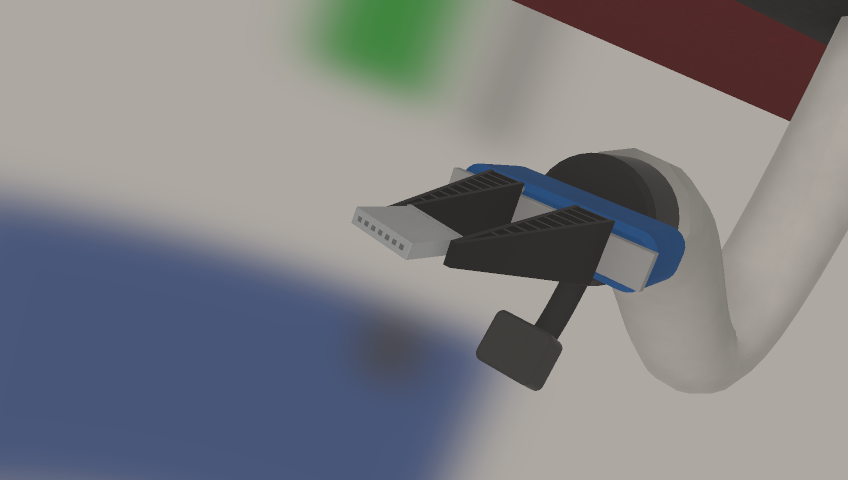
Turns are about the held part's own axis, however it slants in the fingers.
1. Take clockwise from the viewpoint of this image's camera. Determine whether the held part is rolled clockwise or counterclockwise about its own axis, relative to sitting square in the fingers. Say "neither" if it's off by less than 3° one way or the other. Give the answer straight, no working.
clockwise
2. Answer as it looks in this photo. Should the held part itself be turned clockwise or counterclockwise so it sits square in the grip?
counterclockwise
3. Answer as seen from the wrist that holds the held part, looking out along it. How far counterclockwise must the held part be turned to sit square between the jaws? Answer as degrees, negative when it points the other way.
-4
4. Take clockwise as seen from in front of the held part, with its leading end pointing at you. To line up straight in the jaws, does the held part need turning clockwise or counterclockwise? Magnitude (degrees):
counterclockwise, 4°
